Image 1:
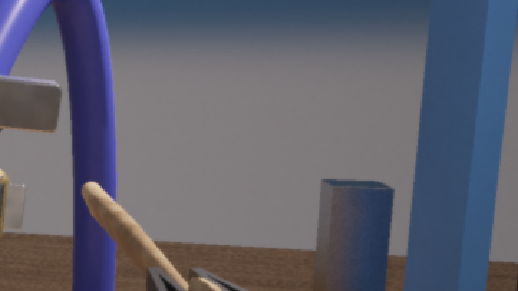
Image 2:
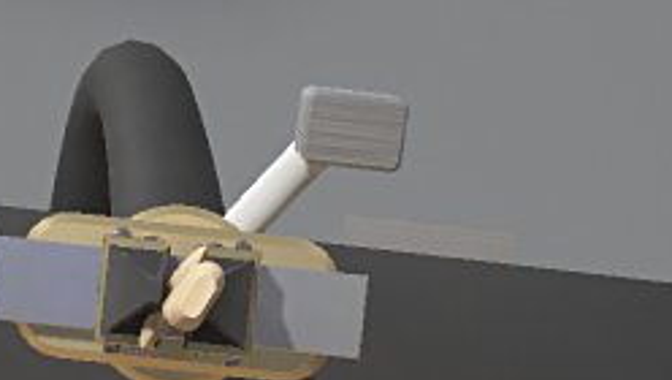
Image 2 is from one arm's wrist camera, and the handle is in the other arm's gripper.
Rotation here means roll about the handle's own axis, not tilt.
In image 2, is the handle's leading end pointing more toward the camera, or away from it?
toward

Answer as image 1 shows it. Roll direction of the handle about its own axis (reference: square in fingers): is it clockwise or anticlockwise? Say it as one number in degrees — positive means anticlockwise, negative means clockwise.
26

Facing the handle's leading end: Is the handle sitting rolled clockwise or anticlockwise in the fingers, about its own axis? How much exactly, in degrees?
26° clockwise

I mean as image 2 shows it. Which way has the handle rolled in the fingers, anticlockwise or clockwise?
clockwise
